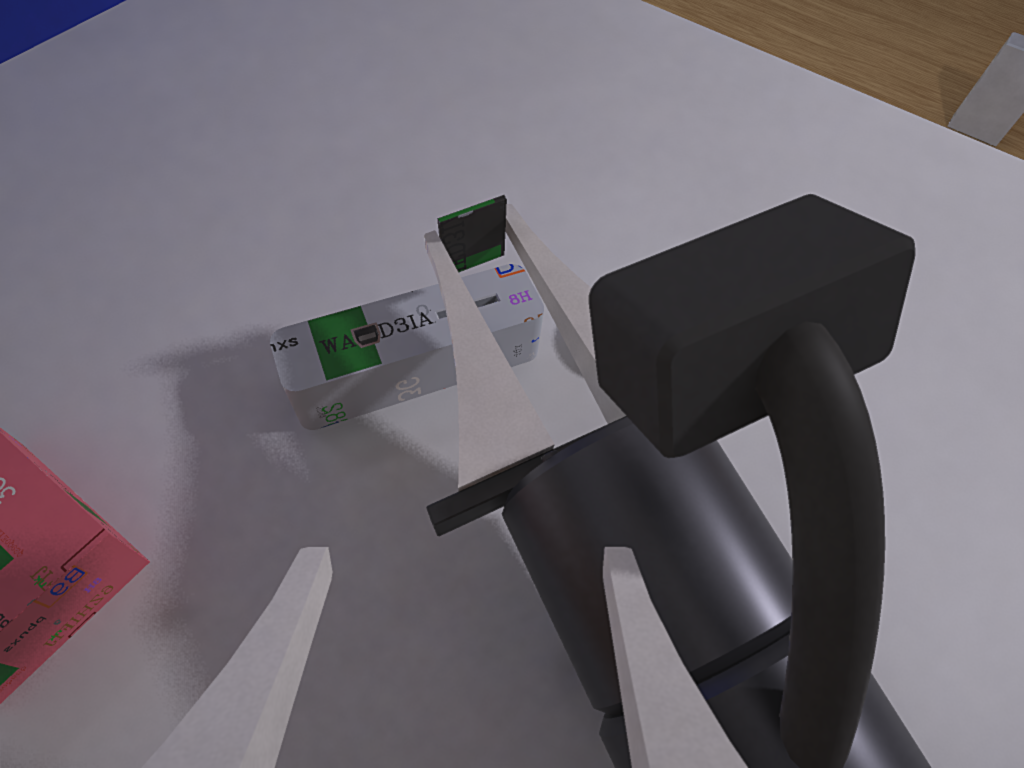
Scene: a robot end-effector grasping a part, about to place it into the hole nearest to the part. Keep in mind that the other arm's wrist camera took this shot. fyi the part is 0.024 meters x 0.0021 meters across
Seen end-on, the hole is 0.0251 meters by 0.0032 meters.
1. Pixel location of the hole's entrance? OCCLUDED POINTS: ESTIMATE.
(467, 305)
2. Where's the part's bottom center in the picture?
(474, 264)
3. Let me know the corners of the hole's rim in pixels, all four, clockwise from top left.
(436, 311), (495, 294), (498, 300), (439, 317)
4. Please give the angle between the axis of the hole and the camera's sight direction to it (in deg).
38
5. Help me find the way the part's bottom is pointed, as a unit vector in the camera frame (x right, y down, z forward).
[-0.04, 0.41, 0.91]
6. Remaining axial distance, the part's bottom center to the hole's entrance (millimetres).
21.0 mm
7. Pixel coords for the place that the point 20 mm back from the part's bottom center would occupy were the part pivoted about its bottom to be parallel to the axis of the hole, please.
(474, 225)
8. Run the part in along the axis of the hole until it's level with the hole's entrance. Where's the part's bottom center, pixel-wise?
(473, 300)
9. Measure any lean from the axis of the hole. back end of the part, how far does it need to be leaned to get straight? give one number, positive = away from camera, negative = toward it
+7°
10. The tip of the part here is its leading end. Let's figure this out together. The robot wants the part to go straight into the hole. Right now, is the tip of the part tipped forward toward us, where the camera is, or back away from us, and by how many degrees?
Back away from us, 7 degrees.
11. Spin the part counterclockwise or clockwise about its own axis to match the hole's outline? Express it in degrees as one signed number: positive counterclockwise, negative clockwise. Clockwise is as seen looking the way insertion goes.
-3
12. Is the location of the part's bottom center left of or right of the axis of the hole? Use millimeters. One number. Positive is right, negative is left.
2.4
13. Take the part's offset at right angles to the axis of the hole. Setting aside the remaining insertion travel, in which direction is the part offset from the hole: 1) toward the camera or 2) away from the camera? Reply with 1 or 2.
2
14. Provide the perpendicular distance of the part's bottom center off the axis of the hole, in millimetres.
3.9
